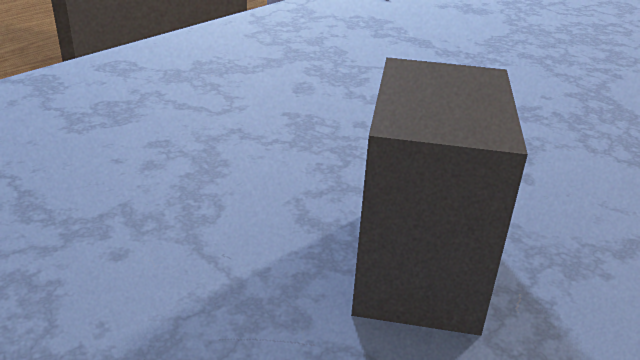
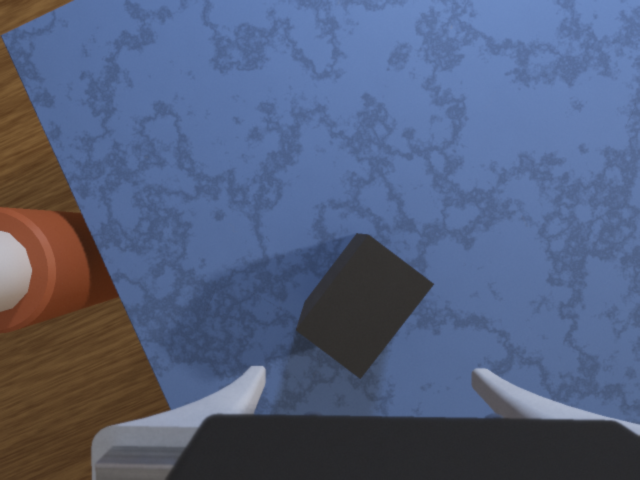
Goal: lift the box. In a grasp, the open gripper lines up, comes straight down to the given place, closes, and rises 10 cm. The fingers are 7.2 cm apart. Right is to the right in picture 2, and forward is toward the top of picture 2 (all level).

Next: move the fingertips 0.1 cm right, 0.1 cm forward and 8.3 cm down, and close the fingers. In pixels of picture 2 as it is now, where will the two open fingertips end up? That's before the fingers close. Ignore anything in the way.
(292, 311) and (411, 312)

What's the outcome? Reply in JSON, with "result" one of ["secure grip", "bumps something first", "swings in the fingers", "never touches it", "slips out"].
{"result": "secure grip"}

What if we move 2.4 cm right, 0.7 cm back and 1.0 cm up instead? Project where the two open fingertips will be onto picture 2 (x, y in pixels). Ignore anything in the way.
(332, 413) and (560, 416)

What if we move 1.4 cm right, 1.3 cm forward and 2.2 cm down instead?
(308, 320) and (481, 322)

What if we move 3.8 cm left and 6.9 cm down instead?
(222, 320) and (348, 321)

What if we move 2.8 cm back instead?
(265, 453) and (470, 457)

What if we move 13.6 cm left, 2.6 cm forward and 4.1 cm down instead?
(3, 282) and (149, 283)
